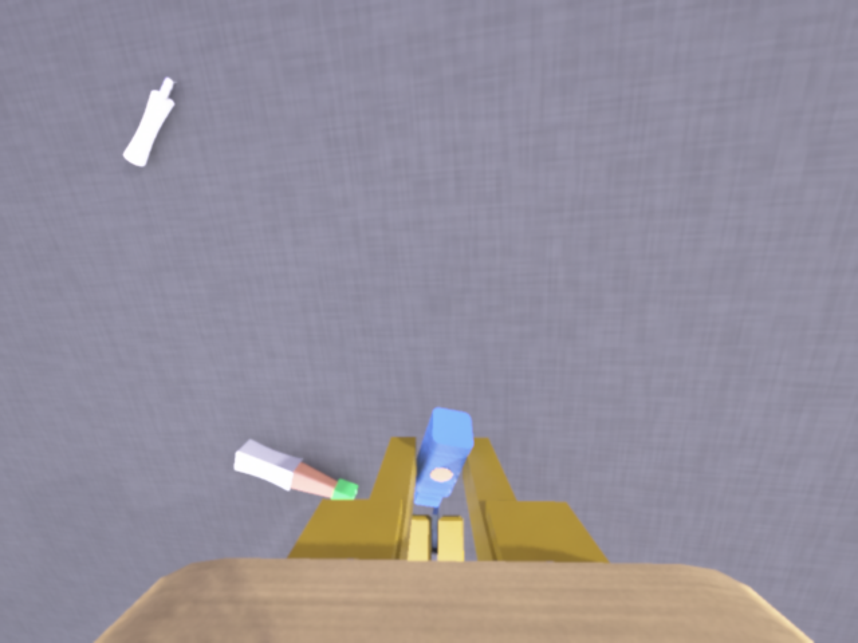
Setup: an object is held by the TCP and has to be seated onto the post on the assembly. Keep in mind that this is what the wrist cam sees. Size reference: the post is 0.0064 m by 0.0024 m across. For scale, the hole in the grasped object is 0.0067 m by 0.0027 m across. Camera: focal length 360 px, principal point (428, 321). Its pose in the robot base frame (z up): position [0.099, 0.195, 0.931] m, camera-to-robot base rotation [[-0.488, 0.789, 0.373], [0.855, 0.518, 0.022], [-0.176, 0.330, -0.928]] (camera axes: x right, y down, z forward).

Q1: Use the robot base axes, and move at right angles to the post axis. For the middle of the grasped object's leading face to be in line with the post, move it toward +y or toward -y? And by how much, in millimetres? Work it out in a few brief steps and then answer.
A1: Move to the right ≈ 4.4 mm, along [-0.49, 0.86, -0.16]
Move away from the viewer ≈ -1.4 mm, along [-0.08, -0.23, -0.97]
y: 4.4 × 0.86 + -1.4 × -0.23 = 4.1 mm
=> +y, 4.1 mm
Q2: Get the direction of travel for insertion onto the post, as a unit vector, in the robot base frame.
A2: [0.87, 0.46, -0.18]
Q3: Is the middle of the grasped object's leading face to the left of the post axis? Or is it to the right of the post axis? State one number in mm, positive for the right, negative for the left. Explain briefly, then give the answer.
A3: Leading end at (426, 490), post at (436, 508)
Gap along the axis ≈ 11.7 mm
Pushed straight on, it lands at (426, 505)
Its miss has a component of 9.2 px to the left
Scale that way ≈ 2.1 px/mm
Offset = 9.2 / 2.1 = 4.4 mm
=> -4.4
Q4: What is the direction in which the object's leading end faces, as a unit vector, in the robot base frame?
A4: [0.95, 0.23, -0.19]
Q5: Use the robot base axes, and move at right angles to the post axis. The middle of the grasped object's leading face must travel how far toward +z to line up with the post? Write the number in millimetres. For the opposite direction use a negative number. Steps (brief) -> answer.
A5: Move to the right ≈ 4.4 mm, along [-0.49, 0.86, -0.16]
Move away from the viewer ≈ -1.4 mm, along [-0.08, -0.23, -0.97]
z: 4.4 × -0.16 + -1.4 × -0.97 = 0.7 mm
=> 0.7
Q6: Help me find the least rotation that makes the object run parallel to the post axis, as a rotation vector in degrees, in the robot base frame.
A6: [2, 1, 13]
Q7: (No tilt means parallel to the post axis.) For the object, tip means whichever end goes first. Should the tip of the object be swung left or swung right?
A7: It should be swung right.
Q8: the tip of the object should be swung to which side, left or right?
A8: right
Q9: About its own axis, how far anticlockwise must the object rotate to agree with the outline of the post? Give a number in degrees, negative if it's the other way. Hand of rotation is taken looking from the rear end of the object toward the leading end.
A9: -10
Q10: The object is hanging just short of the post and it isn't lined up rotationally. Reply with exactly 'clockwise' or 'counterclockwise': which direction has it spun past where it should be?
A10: counterclockwise
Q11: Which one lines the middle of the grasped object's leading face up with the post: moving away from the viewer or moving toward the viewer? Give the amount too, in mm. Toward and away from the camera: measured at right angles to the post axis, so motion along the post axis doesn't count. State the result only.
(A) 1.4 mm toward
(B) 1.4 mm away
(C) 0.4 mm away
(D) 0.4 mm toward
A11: A
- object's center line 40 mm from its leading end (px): (449, 434)
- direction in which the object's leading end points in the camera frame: [-0.23, 0.81, 0.53]
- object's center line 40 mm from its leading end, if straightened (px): (426, 428)
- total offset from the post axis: 4.6 mm
